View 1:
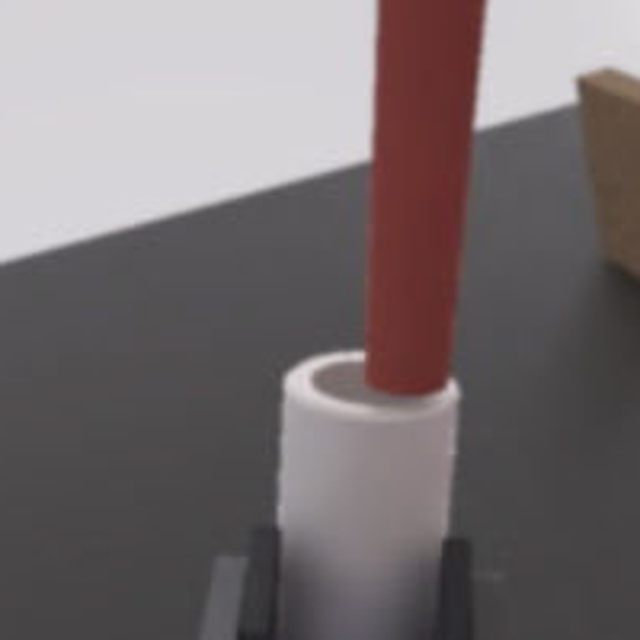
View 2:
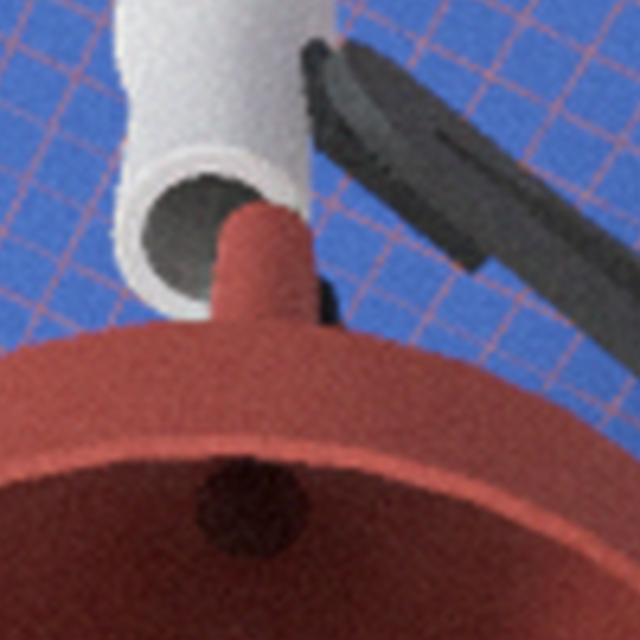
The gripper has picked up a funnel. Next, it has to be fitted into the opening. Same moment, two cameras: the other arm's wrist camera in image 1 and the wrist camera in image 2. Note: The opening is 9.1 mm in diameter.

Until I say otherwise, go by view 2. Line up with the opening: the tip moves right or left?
Left

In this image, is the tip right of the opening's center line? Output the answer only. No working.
Yes

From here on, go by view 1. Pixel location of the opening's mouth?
(372, 382)

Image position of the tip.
(406, 381)

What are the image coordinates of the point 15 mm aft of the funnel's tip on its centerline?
(420, 176)

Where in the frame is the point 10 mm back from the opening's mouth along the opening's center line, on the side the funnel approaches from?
(380, 251)

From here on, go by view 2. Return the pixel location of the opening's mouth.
(212, 239)

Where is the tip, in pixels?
(267, 245)

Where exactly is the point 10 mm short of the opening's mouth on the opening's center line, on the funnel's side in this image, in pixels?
(207, 303)

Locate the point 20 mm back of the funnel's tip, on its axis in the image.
(259, 383)

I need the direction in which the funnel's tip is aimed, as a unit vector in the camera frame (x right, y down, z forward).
[0.01, -0.42, 0.91]

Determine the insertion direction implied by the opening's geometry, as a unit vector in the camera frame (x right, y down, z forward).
[-0.01, -0.42, 0.91]

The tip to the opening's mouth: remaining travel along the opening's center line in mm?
1.2 mm

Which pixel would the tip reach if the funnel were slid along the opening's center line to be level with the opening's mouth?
(267, 237)

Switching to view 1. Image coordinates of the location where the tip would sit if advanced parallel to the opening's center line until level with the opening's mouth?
(405, 397)

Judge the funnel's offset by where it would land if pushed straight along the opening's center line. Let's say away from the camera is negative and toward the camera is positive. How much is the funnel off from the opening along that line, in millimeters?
+2.6 mm

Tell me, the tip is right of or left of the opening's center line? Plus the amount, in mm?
2.5 mm right

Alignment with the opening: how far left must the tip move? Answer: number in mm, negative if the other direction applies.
2.5
